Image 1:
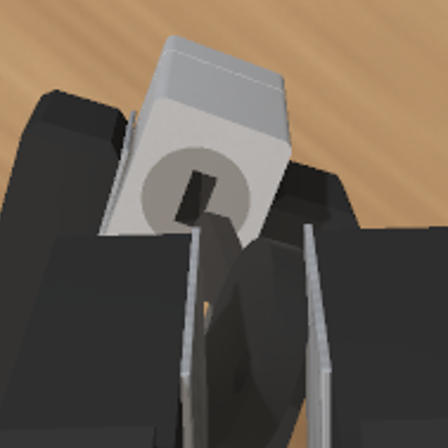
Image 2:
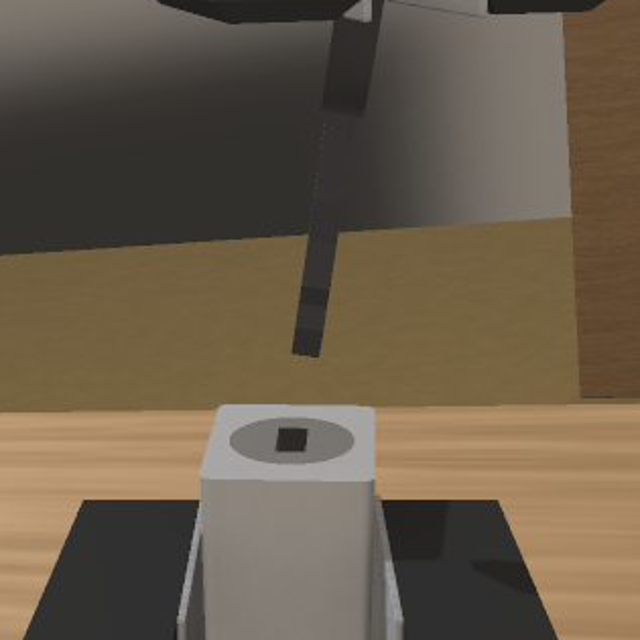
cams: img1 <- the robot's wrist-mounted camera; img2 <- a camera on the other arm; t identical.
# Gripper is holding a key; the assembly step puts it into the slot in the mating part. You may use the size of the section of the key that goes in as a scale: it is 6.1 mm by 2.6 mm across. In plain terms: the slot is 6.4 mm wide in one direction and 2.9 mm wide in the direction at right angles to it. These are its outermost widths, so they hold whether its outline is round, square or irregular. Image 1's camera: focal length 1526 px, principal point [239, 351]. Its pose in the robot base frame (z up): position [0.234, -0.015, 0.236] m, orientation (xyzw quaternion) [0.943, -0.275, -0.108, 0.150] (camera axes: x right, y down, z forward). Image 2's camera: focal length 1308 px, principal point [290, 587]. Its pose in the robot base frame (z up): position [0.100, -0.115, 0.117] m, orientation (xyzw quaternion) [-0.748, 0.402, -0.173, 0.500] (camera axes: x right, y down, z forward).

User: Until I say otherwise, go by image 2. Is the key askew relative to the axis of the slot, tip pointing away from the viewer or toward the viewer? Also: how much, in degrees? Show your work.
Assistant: If it were straight, the key would be seen about 72° from end-on
It's seen about 75° from end-on
Its tail end leans 75 - 72 = 3° away from the viewer, so its tip points toward the viewer
Answer: toward, 3 deg
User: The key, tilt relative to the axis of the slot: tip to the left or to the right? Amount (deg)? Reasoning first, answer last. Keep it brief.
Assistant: Tip at [305, 353]
20 mm back along its center line: [339, 129]
If it were straight, that would be at [305, 127]
The difference has a component of 33.7 px to the right
At about 11.62 px/mm, that's 33.7 / 11.62 = 2.9 mm
Its tail end leans asin(2.9 / 20) = 8° that way, so its tip points to the left
Answer: left, 8 deg
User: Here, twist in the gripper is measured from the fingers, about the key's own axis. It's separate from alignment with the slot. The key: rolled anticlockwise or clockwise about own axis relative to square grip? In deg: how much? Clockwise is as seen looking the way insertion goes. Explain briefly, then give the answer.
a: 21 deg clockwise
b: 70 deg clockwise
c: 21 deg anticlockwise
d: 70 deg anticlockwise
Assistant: Across its tip, its midline runs from [291, 351] to [319, 355]
Square in the fingers, that would run from [292, 352] to [318, 353]
So it's rolled about 21° clockwise
Answer: a
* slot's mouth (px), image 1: [195, 199]
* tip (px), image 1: [204, 231]
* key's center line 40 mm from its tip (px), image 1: [268, 394]
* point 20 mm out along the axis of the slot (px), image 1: [190, 263]
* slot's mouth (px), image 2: [291, 440]
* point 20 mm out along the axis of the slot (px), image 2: [291, 230]
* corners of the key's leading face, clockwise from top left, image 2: [291, 348], [319, 352], [319, 358], [291, 353]
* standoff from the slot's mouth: 8.7 mm
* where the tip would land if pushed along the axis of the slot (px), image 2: [305, 440]
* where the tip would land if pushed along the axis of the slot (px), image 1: [206, 204]
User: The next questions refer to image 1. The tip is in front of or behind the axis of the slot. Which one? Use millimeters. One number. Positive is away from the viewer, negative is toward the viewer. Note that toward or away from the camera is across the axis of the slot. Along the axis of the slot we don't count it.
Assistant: 0.5
